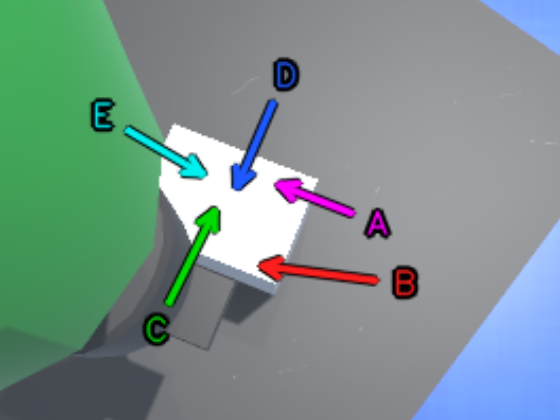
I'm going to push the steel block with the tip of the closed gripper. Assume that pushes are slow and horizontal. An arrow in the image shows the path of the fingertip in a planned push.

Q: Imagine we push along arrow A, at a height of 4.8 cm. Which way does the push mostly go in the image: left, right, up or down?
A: left

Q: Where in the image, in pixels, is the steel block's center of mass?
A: (227, 214)

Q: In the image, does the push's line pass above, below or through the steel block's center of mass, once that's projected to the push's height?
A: Above it

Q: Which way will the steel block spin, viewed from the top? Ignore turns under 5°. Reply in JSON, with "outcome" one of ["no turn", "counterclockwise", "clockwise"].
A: {"outcome": "counterclockwise"}
